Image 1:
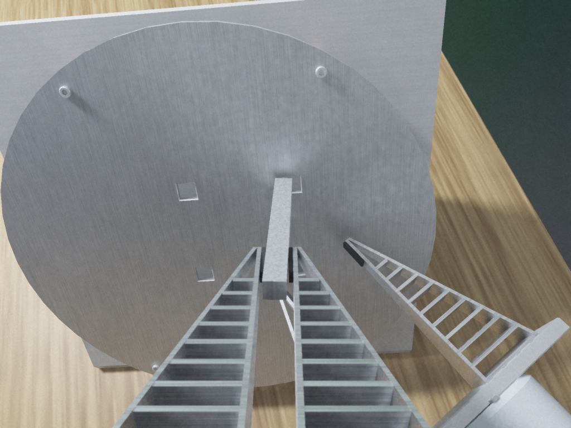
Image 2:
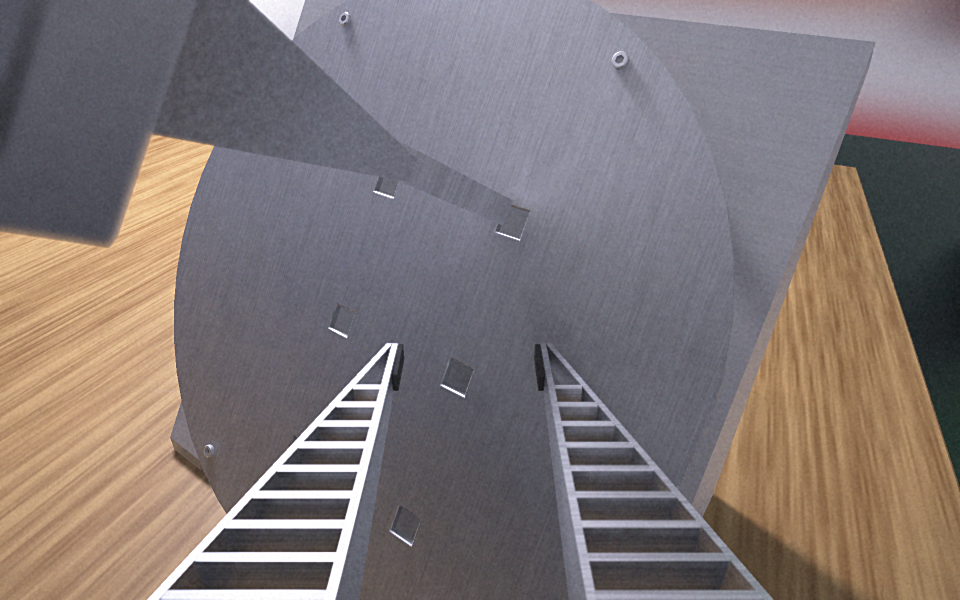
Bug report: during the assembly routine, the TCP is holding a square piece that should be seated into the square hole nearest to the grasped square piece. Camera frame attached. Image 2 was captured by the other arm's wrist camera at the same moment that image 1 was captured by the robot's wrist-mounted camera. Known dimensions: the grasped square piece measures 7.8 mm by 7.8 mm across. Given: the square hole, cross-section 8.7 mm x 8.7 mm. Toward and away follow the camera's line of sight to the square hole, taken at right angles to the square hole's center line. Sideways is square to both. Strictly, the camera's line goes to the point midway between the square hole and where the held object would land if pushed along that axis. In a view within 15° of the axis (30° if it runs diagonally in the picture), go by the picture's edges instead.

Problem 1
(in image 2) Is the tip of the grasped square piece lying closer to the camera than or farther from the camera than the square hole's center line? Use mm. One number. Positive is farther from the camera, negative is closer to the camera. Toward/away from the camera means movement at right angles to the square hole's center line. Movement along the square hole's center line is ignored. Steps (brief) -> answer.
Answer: Image 2: tip at (497, 208), square hole at (511, 221)
Image 1: tip at (283, 185), square hole at (291, 184)
Let g be the gap along the axis, d the offset away from image 2's camera, and s the offset downward in image 2
s ≈ -1.4 mm
In image 2 it looks 5.4 mm out along the axis: 0.47 g + 0.88 d + 0.01 s = 5.4
In image 1 it looks -3.7 mm across the axis (right is positive): -1.0 d - 0.08 s = -3.7
Solving: g = 4.4 mm, d = 3.8 mm
Final answer: 3.8
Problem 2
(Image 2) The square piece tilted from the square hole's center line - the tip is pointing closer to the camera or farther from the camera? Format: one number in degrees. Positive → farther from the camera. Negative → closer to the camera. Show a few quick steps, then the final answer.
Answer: If it were straight, the square piece would be seen about 30° from end-on
It's seen about 32° from end-on
Its tail end leans 32 - 30 = 2° farther from the camera, so its tip points closer to the camera
Final answer: -2
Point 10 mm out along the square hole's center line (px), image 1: (291, 194)
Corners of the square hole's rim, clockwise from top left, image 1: (281, 177), (300, 175), (301, 192), (283, 193)
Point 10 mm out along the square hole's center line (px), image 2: (496, 214)
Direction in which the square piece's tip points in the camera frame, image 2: [0.50, 0.09, 0.86]
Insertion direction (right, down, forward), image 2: [0.47, 0.08, 0.88]
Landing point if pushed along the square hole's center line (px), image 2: (503, 211)
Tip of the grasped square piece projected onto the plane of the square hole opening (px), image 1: (283, 181)
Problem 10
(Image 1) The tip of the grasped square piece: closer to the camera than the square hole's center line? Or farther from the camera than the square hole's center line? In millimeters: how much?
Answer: 1.7 mm closer
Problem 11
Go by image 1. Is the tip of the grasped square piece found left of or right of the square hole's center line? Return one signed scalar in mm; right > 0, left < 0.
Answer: -3.7
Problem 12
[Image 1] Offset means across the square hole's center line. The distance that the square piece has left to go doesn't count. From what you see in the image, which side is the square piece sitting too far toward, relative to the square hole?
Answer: The left
